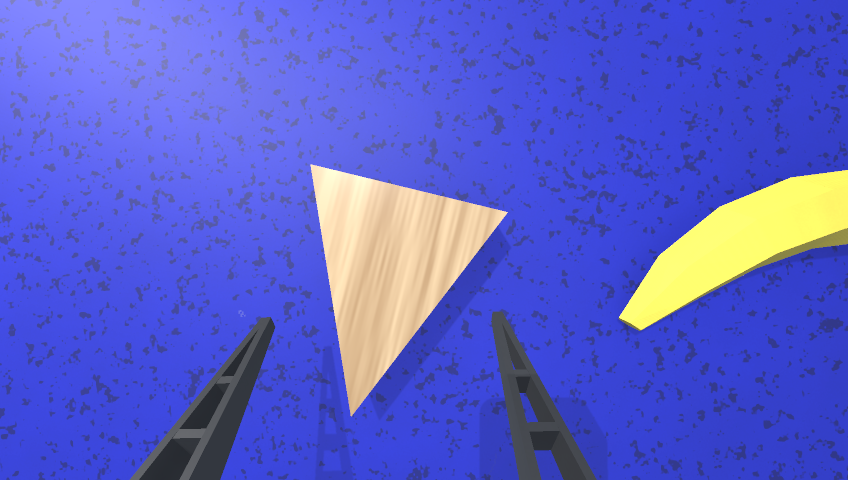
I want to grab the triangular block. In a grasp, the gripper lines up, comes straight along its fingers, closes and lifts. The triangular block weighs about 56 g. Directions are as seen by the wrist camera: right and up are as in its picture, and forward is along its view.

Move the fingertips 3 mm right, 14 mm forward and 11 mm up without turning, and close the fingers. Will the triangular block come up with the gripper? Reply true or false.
false

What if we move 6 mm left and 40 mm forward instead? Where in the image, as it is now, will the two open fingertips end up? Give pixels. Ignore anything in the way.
(298, 300) and (460, 296)

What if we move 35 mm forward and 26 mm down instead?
(308, 363) and (475, 359)

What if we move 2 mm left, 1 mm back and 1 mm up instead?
(266, 318) and (486, 312)
